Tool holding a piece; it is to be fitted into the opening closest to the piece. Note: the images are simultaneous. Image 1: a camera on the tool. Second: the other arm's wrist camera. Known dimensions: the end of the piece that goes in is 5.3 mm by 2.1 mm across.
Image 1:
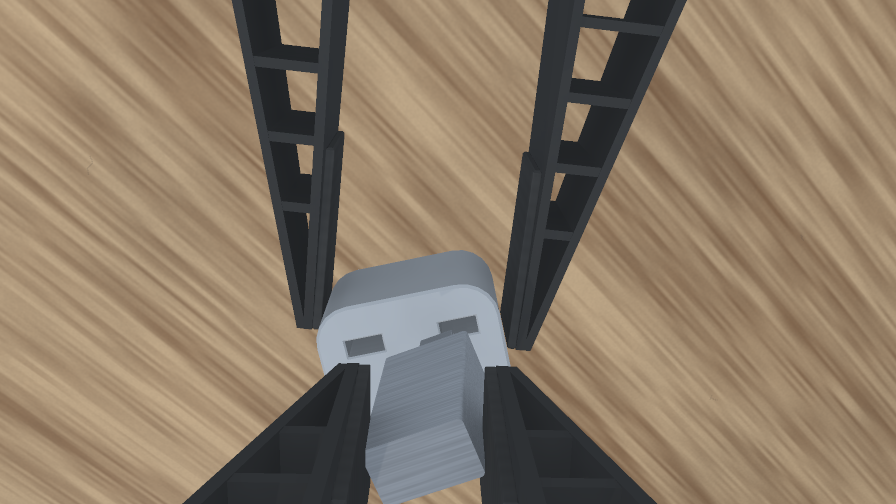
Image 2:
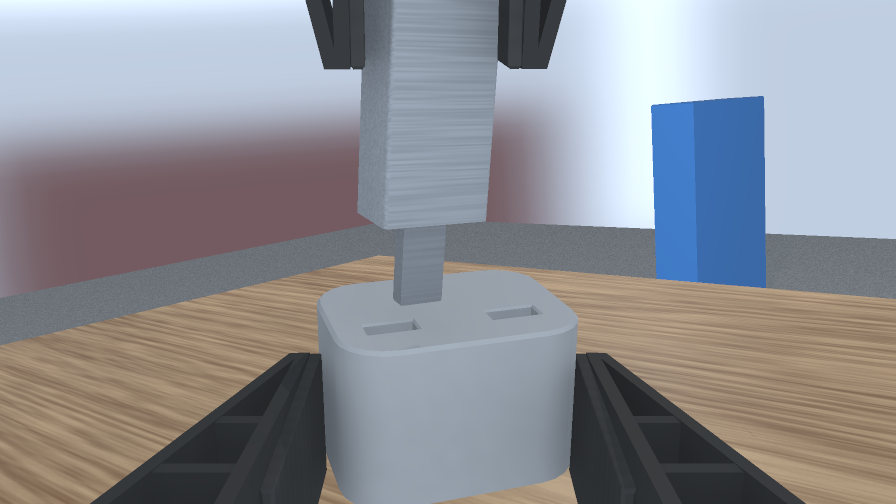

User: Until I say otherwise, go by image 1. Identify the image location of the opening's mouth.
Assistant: (458, 327)
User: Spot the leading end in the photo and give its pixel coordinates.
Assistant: (438, 340)
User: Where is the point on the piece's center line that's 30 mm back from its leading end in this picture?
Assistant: (426, 435)
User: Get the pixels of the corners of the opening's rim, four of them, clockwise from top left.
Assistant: (438, 323), (475, 315), (478, 332), (441, 339)
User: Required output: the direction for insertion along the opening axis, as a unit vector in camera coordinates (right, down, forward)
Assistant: [-0.01, -0.28, 0.96]
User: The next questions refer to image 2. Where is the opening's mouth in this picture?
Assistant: (390, 326)
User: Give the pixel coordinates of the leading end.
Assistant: (417, 300)
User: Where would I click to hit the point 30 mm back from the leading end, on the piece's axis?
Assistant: (430, 37)
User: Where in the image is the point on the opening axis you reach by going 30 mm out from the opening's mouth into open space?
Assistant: (386, 65)
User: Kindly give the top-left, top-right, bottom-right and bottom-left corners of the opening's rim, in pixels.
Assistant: (362, 325), (412, 319), (419, 328), (368, 334)
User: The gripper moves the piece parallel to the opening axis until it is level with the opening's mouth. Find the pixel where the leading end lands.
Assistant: (417, 322)
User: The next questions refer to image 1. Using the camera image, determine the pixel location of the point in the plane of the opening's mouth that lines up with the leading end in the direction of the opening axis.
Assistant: (438, 334)
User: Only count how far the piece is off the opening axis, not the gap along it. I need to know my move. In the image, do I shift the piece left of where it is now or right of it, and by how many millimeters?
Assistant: Right of it, 3.2 mm
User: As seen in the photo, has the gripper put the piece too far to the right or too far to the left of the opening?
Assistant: It has put it too far to the left.
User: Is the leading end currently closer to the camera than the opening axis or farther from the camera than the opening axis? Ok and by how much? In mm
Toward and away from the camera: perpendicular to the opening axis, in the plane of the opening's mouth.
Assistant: Farther, 1.0 mm
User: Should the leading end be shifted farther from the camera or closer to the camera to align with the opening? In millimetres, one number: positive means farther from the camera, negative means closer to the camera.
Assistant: -1.0
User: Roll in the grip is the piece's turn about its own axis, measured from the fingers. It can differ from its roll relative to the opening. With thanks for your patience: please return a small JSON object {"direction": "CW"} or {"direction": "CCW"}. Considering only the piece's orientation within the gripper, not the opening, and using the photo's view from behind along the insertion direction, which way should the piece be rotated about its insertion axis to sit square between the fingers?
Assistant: {"direction": "CW"}
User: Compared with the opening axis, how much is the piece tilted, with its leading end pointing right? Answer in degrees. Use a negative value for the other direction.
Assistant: +3
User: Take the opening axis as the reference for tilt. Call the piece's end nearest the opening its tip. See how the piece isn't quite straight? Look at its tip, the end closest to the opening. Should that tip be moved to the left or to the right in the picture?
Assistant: Left
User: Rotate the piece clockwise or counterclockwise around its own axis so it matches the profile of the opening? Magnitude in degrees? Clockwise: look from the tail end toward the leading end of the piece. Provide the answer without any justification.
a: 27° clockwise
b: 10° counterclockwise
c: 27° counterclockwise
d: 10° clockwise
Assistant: d
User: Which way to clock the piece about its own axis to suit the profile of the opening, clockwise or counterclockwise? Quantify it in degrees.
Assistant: Clockwise, 10°
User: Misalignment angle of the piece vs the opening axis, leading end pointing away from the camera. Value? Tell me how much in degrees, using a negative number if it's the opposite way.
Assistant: -1
